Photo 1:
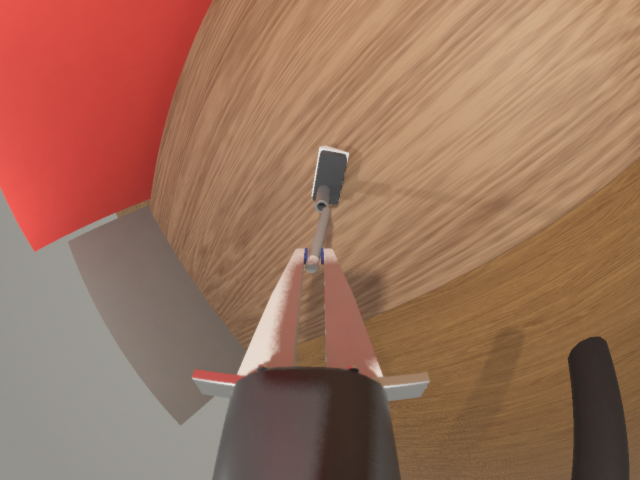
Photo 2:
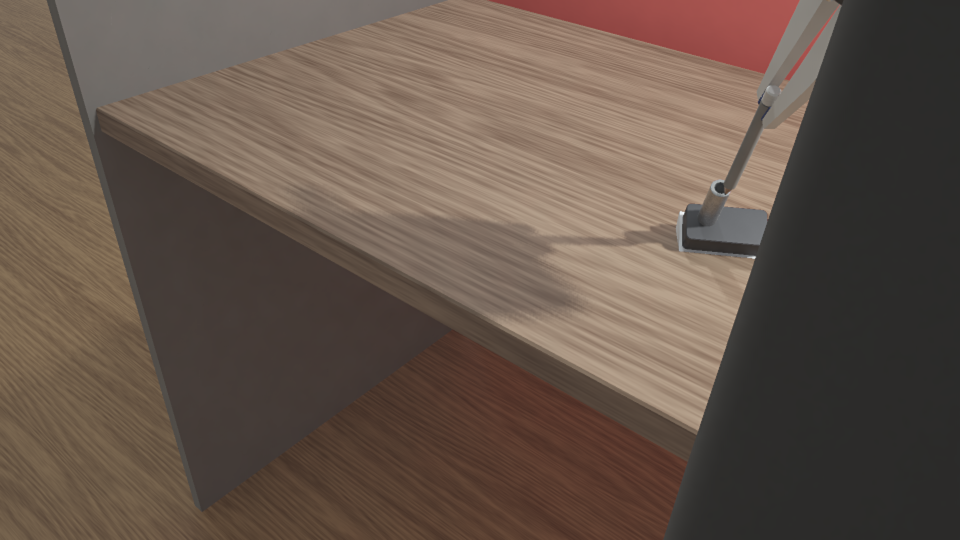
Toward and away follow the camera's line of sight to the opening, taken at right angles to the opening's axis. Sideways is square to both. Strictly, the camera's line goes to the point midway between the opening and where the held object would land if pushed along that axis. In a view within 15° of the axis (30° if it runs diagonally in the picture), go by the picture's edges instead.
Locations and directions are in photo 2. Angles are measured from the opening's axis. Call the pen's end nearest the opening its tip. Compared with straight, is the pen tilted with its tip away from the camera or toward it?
It's tilted with its tip toward the camera.

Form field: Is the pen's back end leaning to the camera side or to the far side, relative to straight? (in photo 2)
The back end leans 4° to the far side.

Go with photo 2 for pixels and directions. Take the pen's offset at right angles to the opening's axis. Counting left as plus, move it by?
5.0 mm

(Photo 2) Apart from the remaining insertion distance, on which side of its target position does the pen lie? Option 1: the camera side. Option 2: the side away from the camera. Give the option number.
1

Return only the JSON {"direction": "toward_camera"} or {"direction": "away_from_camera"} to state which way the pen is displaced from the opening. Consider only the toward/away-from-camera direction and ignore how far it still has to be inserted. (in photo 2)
{"direction": "toward_camera"}

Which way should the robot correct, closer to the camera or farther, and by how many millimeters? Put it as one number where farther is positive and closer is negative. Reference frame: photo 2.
+5.5 mm
